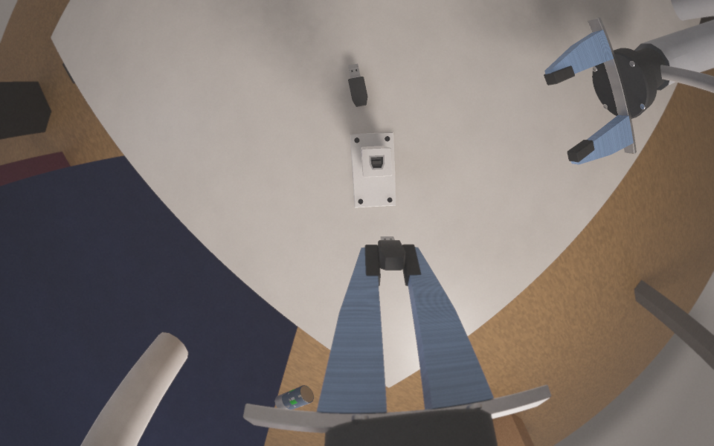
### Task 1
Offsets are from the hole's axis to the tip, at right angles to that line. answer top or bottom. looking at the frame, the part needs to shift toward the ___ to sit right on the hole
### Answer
top
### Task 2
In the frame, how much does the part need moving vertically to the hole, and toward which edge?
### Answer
44.8 mm, toward the top edge
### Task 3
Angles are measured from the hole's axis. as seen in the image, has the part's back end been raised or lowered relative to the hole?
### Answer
it's been raised.
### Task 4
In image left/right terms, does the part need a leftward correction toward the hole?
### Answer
Yes
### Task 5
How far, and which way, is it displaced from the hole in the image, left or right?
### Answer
4.5 mm right
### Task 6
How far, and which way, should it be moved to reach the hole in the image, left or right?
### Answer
4.5 mm left
